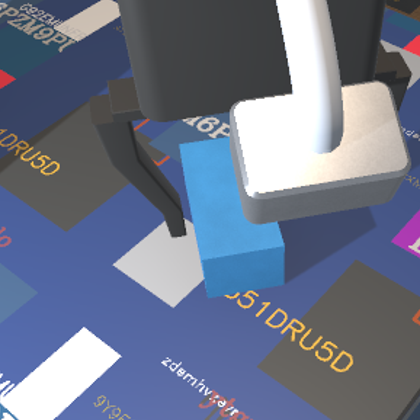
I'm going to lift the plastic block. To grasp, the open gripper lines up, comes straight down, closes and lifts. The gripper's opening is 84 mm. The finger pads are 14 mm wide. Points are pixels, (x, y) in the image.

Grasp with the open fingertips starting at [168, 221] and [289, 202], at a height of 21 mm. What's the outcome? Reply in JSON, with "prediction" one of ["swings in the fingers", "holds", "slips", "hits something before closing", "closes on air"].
{"prediction": "holds"}
